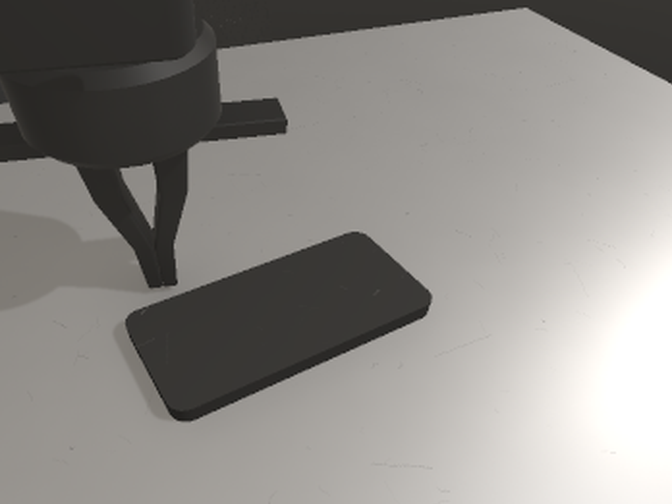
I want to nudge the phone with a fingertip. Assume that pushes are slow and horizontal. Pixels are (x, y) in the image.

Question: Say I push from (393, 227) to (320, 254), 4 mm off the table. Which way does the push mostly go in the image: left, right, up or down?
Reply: left

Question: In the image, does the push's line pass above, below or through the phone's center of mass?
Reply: Above it

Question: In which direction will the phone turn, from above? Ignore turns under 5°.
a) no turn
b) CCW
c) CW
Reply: b
